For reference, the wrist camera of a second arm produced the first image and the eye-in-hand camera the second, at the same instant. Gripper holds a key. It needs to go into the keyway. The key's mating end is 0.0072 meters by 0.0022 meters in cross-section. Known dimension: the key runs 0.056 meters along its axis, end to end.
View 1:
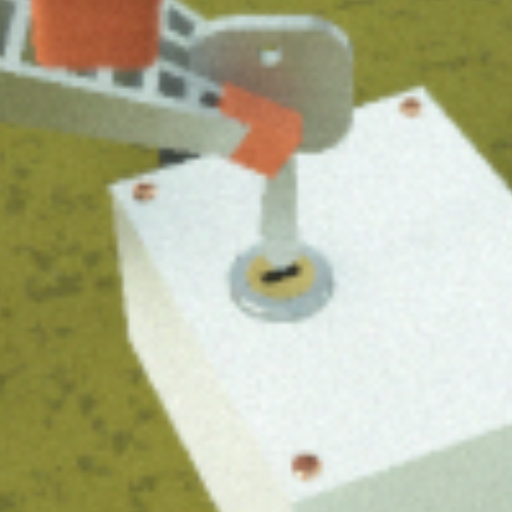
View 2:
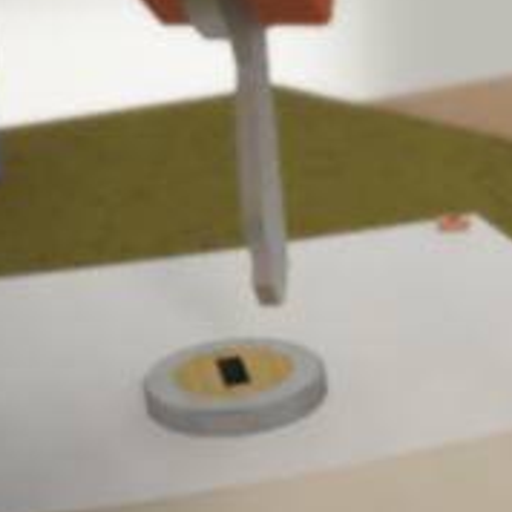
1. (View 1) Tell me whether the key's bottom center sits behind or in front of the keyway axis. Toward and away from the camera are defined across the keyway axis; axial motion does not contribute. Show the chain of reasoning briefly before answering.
View 1: bottom at [279, 264], keyway at [280, 274]
View 2: bottom at [273, 302], keyway at [233, 371]
Let g be the gap along the axis, d the offset away from view 1's camera, and s the offset to the right in view 1
s ≈ -0.1 mm
In view 1 it looks 1.8 mm out along the axis: 0.71 g + 0.7 d = 1.8
In view 2 it looks 5.2 mm across the axis (right is positive): -0.96 d + 0.29 s = 5.2
Solving: g = 7.9 mm, d = -5.4 mm
=> in front

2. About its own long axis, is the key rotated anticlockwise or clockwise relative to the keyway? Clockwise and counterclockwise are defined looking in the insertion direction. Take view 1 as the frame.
clockwise

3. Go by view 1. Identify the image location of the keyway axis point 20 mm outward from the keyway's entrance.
[277, 196]

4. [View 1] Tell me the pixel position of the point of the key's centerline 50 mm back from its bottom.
[269, 49]

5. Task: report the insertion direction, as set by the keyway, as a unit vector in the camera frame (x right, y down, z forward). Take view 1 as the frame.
[0.09, 0.79, 0.60]

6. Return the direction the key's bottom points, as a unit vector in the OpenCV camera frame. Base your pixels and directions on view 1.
[0.09, 0.79, 0.60]

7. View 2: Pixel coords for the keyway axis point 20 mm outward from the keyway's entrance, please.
[209, 193]

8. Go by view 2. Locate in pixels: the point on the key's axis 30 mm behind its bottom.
[245, 15]

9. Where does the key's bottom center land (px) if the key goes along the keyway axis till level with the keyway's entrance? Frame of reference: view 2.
[282, 371]

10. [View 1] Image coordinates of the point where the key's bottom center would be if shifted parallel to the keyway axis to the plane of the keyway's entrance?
[281, 295]
